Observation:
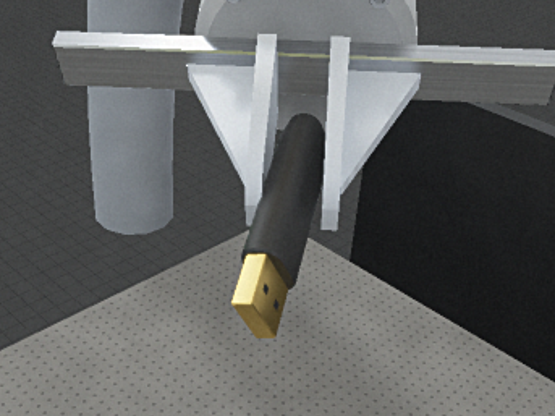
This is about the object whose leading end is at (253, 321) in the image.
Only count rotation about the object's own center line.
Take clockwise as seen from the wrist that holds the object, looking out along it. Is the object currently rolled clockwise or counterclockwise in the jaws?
clockwise

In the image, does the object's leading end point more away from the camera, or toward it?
toward
